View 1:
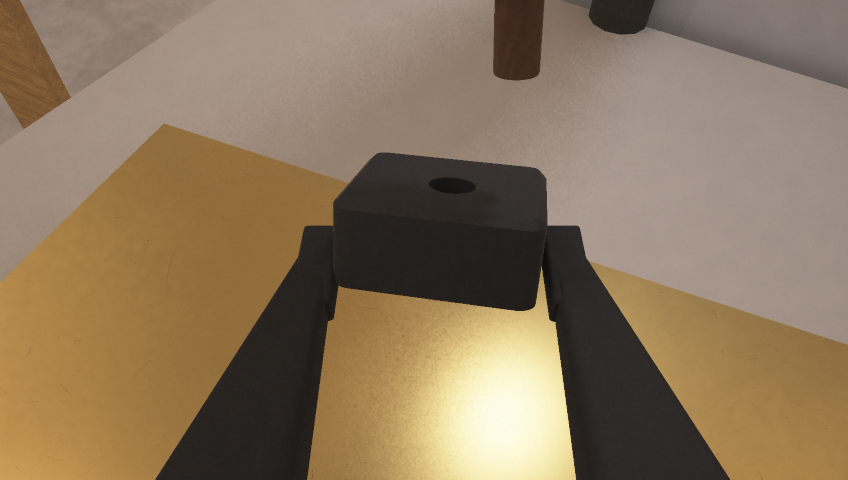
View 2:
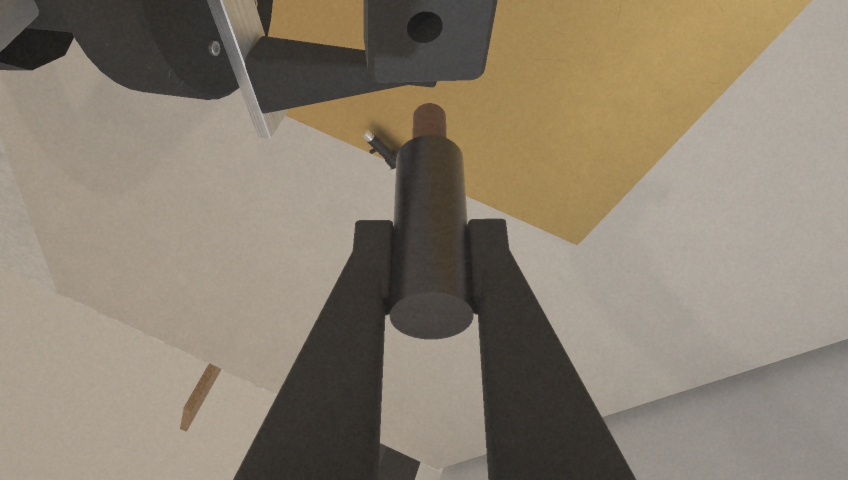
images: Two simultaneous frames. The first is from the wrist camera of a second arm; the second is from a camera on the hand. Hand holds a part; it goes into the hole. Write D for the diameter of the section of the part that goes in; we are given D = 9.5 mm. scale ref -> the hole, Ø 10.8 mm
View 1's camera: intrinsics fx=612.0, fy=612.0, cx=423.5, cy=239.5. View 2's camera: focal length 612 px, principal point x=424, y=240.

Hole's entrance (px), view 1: x=452, y=185
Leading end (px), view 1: x=516, y=73
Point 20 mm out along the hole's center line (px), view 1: x=459, y=96
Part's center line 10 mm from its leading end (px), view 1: x=518, y=22
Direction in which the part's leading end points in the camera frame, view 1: [0.04, 0.84, 0.53]
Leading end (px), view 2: x=429, y=115
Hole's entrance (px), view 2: x=424, y=27
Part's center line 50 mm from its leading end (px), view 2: x=430, y=248
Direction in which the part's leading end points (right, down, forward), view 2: [0.00, -0.75, 0.66]
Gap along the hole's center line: 26 mm
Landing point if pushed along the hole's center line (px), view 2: x=417, y=59
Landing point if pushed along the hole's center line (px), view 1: x=502, y=192
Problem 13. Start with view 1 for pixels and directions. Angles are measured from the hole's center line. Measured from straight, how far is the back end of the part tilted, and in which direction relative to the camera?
8°, toward the camera
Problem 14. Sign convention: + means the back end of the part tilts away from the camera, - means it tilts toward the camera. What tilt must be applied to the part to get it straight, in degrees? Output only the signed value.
+8
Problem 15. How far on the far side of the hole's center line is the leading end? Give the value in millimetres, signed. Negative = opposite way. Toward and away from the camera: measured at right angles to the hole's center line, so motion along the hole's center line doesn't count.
-2
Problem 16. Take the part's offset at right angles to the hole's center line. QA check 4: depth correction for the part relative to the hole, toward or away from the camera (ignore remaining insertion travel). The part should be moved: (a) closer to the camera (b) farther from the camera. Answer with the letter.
b
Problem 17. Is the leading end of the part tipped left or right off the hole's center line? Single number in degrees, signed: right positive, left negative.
+4
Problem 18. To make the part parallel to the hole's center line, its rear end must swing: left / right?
Right
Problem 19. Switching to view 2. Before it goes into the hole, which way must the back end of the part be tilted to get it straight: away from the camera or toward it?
The back end must be tilted 6° away from the camera.
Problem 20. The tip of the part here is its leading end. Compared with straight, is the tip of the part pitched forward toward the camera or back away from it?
The tip is pitched back away from the camera.
